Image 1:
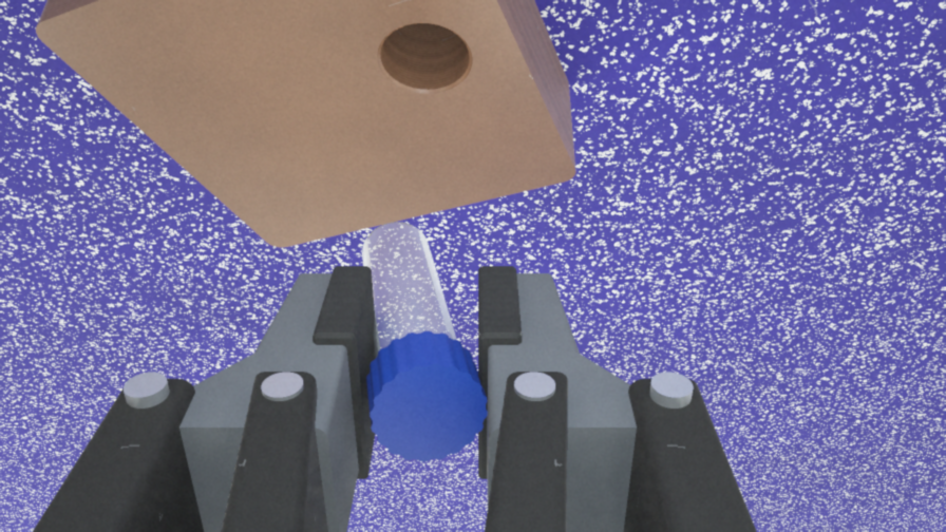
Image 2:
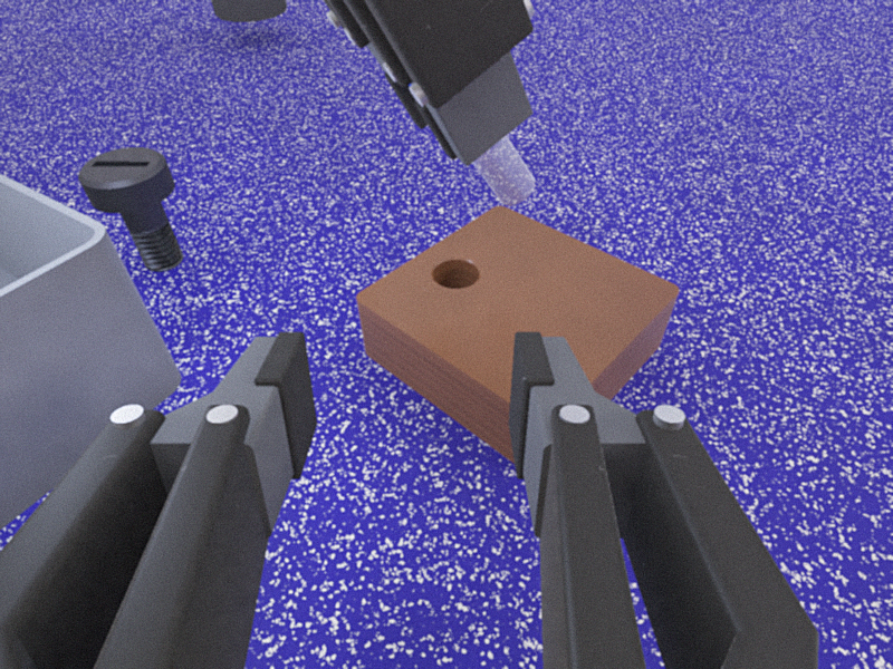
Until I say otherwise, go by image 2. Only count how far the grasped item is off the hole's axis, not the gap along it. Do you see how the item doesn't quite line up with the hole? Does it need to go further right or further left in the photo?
It needs to go further left.
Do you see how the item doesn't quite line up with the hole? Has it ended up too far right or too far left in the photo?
It's ended up too far right.
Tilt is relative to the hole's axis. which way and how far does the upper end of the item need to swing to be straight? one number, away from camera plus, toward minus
+8°
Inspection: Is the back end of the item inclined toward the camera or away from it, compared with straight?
The back end is inclined 8° toward the camera.
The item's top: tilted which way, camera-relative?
Toward the camera.
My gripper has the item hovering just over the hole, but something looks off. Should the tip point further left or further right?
Further left.
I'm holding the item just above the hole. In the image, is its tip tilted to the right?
Yes
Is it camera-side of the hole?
No.
